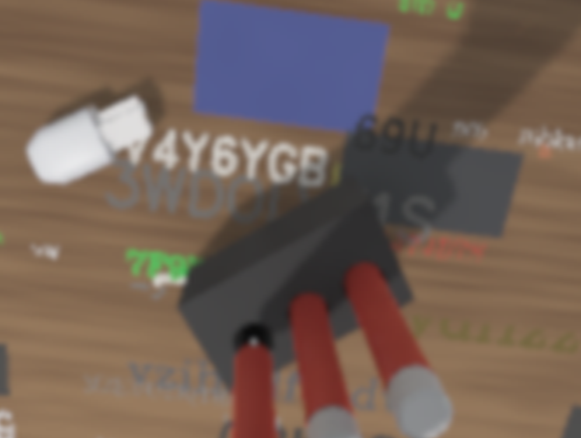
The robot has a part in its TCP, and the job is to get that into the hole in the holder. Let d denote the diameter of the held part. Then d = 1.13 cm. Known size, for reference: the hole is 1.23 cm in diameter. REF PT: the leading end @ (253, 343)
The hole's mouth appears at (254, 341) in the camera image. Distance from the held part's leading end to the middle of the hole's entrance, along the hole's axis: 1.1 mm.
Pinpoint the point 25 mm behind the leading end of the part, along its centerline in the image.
(253, 372)

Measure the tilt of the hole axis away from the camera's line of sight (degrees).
19.6

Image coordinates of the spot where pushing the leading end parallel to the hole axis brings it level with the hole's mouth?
(253, 342)

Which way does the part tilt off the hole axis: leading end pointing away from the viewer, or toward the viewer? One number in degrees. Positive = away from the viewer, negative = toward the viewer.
0.0
